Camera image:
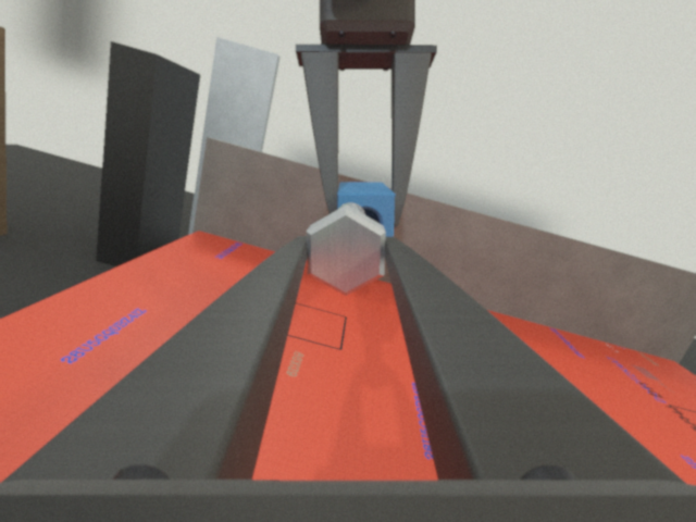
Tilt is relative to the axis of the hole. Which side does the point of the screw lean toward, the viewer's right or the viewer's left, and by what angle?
The viewer's right, 2°
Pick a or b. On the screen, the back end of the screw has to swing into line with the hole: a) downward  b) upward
a
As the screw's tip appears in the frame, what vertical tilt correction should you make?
Tip tilted up
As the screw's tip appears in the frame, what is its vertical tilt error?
Tip tilted down
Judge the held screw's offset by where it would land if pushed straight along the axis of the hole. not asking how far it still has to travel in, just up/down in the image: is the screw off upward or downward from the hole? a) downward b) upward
b
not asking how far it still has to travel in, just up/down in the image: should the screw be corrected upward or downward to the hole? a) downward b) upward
a
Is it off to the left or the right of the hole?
left
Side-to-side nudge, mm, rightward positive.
10.1 mm
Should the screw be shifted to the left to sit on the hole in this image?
No
